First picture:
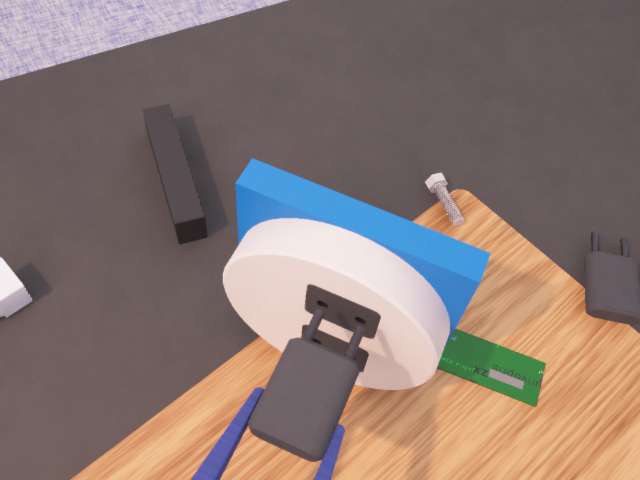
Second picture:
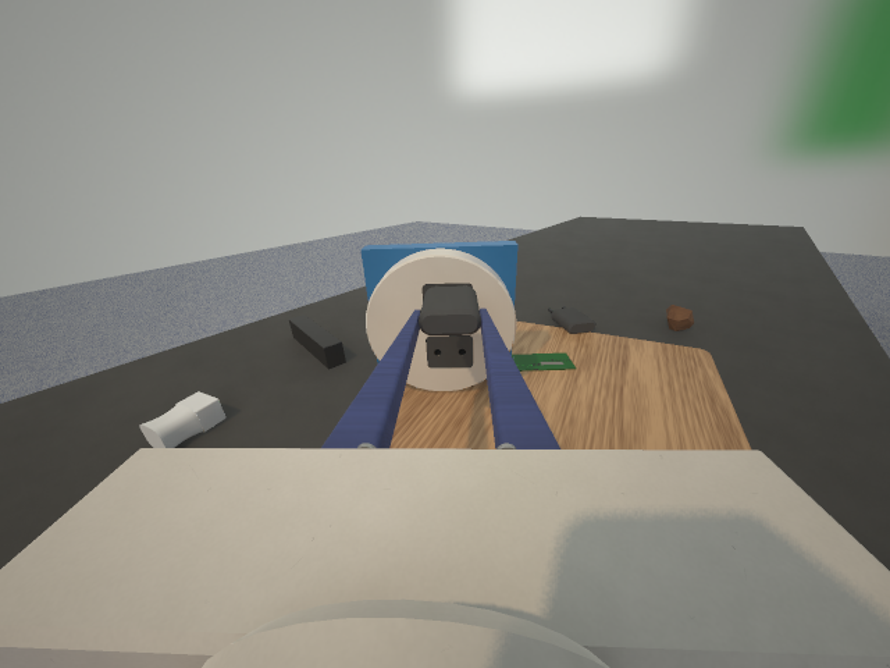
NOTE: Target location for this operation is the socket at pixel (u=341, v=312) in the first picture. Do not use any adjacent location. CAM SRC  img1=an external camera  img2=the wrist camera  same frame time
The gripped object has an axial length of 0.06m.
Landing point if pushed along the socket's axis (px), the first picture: [349, 300]
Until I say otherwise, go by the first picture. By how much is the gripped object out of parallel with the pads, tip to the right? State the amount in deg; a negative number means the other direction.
-1
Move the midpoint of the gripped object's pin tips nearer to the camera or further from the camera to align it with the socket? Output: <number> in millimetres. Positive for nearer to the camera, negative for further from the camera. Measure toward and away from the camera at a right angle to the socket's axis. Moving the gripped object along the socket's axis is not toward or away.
-15
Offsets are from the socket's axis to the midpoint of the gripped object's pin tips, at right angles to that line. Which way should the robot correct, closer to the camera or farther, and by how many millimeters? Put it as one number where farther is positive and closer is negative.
+15 mm
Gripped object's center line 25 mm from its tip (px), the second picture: [450, 300]
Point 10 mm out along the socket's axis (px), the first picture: [332, 330]
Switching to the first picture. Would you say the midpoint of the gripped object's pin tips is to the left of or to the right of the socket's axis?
Right
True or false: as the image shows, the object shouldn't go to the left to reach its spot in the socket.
False
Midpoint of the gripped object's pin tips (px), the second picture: [450, 288]
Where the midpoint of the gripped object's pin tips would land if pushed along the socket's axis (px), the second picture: [451, 283]
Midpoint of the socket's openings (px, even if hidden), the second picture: [448, 302]
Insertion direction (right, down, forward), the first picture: [0.40, -0.74, 0.53]
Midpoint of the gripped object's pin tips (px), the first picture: [341, 319]
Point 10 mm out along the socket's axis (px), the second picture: [447, 307]
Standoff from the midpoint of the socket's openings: 10 mm
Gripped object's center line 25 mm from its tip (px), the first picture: [318, 368]
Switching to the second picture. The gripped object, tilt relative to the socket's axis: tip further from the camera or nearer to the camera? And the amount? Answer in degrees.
0 degrees
